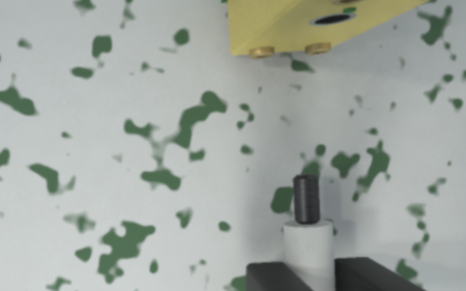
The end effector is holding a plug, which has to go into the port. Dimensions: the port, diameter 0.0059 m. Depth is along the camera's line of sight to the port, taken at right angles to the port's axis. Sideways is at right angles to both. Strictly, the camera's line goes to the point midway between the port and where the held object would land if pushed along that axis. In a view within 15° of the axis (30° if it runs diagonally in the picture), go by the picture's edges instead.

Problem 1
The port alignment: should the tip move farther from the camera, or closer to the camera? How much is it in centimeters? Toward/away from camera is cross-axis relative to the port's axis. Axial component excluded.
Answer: closer, 1.8 cm
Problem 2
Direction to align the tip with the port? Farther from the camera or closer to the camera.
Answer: closer
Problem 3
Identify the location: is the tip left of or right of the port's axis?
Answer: left
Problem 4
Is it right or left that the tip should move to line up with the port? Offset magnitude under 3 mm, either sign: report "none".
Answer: right
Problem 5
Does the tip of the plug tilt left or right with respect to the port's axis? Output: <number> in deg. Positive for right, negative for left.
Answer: 0
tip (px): (305, 174)
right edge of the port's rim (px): (350, 16)
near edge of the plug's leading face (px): (305, 175)
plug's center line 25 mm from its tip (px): (310, 283)
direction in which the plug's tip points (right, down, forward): [-0.08, -0.99, -0.10]
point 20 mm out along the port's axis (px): (336, 134)
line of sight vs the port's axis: 77 deg
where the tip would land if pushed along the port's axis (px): (299, 44)
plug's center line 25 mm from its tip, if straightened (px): (310, 283)
